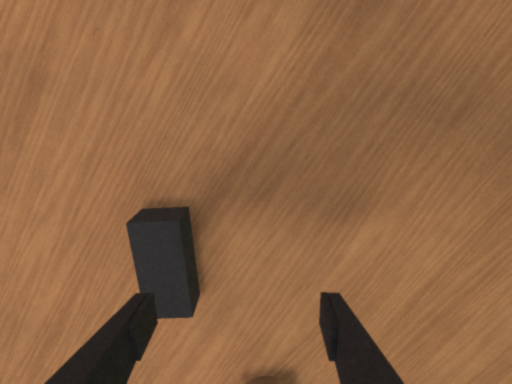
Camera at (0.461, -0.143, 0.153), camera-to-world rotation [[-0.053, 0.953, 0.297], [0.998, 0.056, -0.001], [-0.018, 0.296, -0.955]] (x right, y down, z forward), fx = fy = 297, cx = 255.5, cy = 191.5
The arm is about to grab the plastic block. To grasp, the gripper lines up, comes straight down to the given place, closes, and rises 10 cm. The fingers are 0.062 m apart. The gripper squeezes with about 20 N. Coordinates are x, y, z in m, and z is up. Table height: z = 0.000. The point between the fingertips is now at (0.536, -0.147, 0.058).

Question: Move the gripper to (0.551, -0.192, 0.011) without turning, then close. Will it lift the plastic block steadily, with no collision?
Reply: Yes

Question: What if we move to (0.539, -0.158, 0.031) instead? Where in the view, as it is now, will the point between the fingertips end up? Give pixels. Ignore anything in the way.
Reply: (219, 273)

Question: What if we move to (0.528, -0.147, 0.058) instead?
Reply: (238, 288)

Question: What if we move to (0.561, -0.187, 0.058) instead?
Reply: (138, 353)
